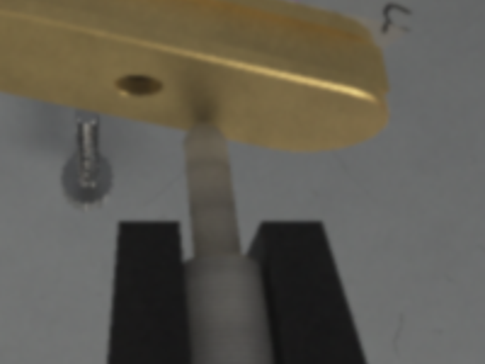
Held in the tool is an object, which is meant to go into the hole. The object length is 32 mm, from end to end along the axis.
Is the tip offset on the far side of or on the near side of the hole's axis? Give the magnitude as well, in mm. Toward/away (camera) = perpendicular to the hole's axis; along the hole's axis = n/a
12 mm to the far side
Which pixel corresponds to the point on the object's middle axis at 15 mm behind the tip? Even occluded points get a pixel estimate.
[215, 233]
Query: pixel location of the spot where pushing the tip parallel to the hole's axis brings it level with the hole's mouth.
[202, 123]
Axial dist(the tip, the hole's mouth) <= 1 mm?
yes
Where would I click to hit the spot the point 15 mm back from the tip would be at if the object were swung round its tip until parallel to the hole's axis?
[206, 234]
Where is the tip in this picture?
[202, 124]
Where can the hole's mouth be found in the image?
[138, 86]
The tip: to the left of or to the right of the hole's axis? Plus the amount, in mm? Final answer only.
9 mm right
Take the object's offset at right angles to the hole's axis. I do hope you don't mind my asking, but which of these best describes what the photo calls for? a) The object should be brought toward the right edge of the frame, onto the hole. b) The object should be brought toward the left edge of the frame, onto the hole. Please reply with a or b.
b
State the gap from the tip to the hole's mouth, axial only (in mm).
0
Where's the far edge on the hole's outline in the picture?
[139, 96]
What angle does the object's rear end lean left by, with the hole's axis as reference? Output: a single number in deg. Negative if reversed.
-4
